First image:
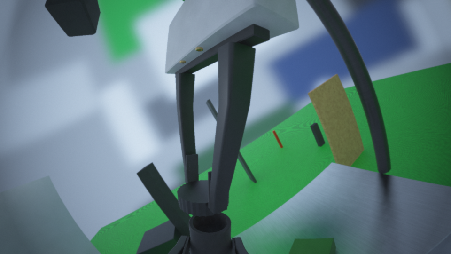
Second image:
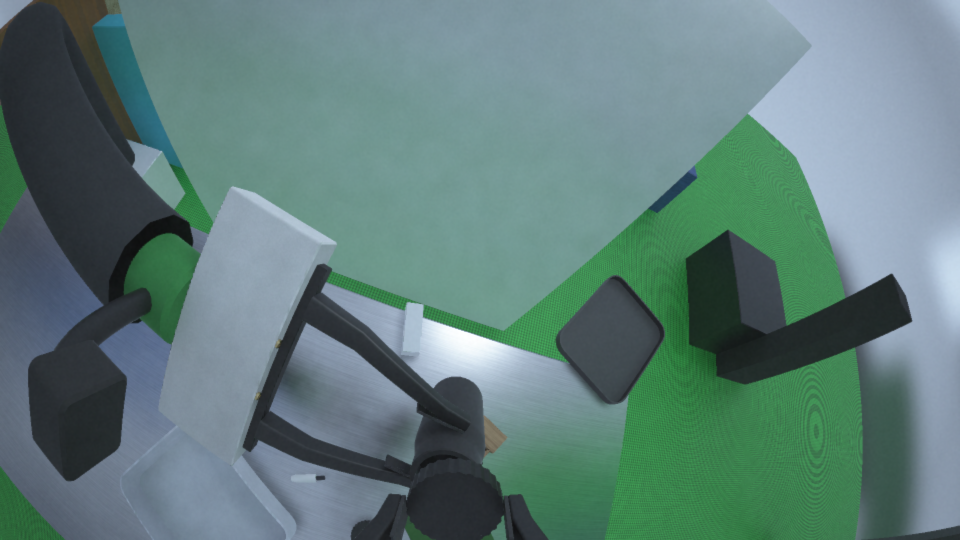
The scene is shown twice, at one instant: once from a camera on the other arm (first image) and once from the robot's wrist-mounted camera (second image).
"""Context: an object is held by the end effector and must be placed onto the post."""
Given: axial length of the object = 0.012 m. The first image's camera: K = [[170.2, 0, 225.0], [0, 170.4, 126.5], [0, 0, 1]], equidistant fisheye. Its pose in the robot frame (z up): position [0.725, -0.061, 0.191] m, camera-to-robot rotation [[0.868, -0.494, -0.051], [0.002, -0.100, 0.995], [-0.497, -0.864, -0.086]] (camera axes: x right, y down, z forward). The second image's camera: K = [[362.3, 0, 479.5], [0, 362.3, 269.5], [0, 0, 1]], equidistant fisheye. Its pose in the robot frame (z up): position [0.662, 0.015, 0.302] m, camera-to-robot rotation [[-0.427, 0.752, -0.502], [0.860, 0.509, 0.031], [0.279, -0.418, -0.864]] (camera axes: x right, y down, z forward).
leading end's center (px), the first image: [203, 202]
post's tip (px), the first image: [209, 221]
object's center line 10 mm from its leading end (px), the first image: [203, 191]
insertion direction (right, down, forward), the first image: [0.00, 0.99, 0.12]
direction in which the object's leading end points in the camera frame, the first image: [0.01, 0.99, 0.10]
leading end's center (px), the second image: [455, 495]
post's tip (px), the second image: [445, 479]
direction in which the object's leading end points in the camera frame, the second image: [-0.03, 0.00, 1.00]
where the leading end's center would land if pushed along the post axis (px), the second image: [457, 476]
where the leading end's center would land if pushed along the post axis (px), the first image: [204, 218]

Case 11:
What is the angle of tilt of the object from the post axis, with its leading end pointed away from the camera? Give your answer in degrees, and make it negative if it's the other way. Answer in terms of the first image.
-1

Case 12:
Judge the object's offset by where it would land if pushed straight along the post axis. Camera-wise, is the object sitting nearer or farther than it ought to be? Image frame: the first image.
farther

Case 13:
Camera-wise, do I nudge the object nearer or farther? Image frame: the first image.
nearer

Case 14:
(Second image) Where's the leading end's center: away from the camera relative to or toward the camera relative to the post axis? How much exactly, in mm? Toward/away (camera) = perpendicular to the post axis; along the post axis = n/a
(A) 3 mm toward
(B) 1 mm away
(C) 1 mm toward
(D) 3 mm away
A

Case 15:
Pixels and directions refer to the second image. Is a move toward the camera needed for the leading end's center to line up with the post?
no
